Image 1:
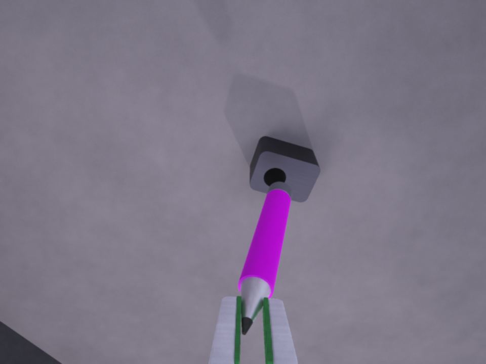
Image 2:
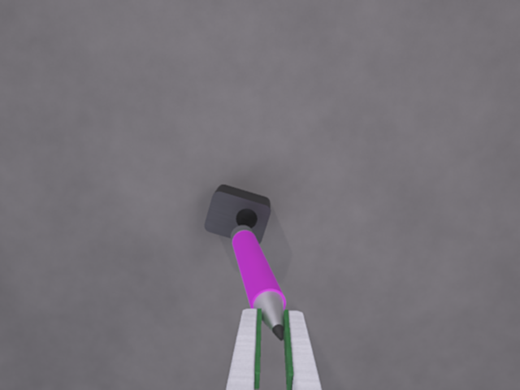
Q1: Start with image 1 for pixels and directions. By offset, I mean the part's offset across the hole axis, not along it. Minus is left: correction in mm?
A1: -2.7 mm

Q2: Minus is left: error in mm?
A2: 2.7 mm

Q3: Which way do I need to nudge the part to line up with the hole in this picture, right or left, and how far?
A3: Left, 2.7 mm

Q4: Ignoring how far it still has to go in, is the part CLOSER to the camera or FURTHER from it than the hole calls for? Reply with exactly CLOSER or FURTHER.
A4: CLOSER

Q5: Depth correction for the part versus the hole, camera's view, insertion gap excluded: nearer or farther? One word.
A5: farther

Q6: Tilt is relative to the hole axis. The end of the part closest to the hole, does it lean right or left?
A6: It leans right.

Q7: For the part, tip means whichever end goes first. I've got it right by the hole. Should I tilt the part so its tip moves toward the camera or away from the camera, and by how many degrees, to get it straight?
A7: Tip toward the camera, 3°
